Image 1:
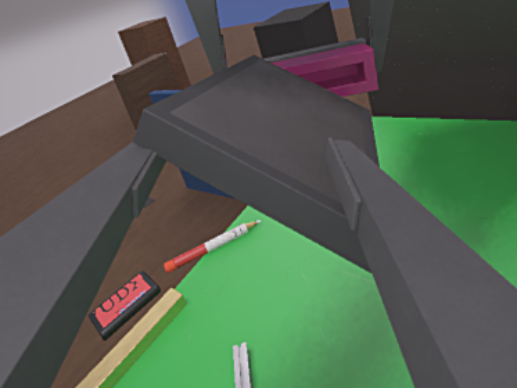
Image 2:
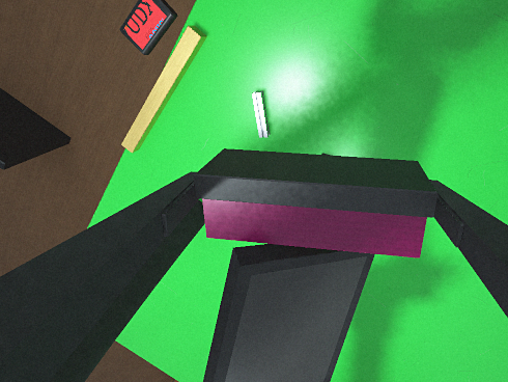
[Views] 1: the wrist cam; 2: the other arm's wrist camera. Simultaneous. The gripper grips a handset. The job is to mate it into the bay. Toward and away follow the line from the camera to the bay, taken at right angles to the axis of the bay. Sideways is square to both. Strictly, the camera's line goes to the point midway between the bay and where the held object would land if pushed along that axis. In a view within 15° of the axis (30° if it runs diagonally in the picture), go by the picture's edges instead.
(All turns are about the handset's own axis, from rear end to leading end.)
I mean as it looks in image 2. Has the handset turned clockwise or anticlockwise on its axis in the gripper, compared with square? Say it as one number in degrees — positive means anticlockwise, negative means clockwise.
21
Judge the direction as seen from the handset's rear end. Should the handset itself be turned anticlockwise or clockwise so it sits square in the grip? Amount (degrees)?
anticlockwise, 21°
